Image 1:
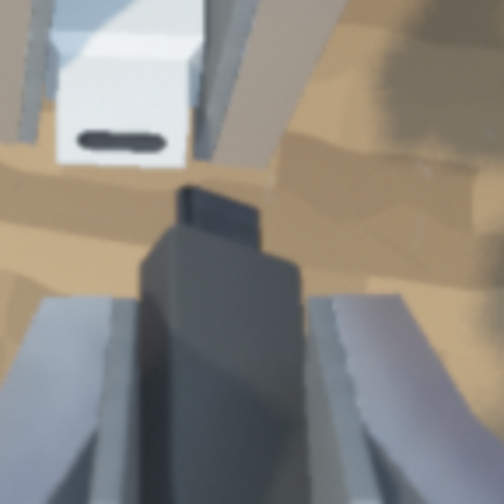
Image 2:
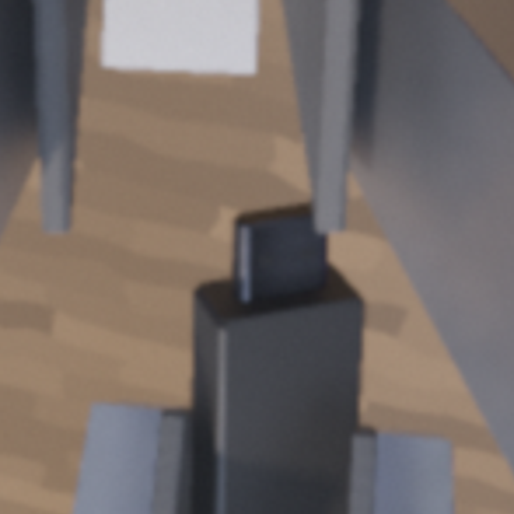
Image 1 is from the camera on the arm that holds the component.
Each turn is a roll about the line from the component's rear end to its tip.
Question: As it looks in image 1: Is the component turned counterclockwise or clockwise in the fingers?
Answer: Clockwise
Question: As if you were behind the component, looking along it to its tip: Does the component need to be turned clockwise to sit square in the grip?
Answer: No
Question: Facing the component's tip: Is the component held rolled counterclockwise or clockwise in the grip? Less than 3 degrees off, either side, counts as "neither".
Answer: Counterclockwise
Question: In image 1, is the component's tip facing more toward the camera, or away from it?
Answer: Away
